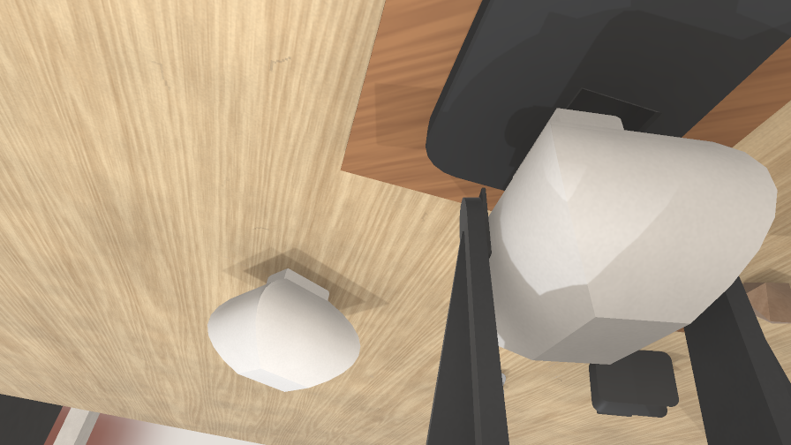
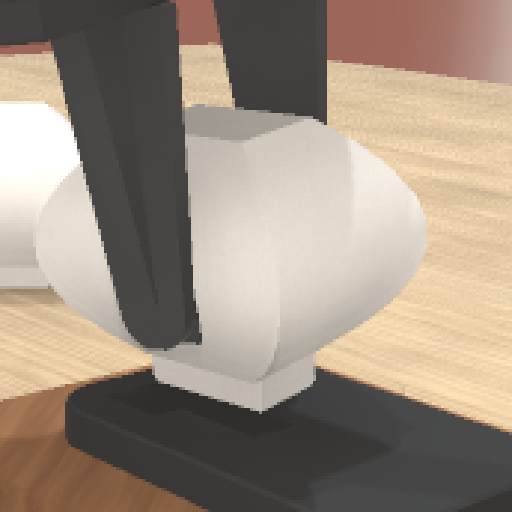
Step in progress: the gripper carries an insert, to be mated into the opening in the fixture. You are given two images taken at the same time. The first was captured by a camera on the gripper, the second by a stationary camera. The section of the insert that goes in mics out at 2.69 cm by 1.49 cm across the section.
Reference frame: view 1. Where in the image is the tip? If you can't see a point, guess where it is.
(560, 148)
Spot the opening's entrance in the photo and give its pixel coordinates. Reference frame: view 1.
(582, 146)
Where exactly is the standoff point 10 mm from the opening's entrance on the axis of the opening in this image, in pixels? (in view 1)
(585, 177)
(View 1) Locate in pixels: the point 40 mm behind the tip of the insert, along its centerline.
(594, 303)
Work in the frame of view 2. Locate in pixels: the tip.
(233, 383)
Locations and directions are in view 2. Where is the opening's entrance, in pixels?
(203, 408)
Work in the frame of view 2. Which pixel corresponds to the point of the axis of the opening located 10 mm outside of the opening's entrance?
(206, 356)
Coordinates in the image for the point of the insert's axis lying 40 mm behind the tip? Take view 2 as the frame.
(221, 170)
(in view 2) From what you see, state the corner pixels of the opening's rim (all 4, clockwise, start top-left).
(111, 396), (183, 378), (298, 421), (224, 442)
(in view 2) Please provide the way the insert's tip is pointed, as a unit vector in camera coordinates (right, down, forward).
[0.09, 0.87, 0.48]
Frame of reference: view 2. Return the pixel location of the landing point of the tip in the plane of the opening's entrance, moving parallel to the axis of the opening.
(231, 402)
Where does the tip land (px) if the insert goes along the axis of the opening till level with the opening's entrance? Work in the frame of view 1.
(559, 137)
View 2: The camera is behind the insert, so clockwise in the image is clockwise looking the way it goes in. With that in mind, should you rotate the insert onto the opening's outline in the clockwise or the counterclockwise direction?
Rotate it in the clockwise direction.
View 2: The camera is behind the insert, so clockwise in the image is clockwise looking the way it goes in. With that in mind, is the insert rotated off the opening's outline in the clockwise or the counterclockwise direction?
It's rotated off in the counterclockwise direction.
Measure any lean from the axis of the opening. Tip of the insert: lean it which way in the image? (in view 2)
Left
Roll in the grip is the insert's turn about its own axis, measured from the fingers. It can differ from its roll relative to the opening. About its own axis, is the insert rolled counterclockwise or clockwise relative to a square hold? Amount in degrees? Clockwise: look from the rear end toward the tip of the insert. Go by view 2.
clockwise, 10 degrees
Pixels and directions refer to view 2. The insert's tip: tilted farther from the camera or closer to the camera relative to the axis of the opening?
farther
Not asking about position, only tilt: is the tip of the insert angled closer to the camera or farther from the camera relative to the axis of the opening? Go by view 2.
farther
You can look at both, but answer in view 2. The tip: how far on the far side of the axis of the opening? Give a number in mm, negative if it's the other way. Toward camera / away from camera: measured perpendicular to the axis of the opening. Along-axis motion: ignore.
+4.2
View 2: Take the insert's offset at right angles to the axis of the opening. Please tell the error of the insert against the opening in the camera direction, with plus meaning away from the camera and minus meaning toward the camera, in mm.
+4.2 mm
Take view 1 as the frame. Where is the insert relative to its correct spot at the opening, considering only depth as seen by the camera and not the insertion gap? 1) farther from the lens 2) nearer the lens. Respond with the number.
2
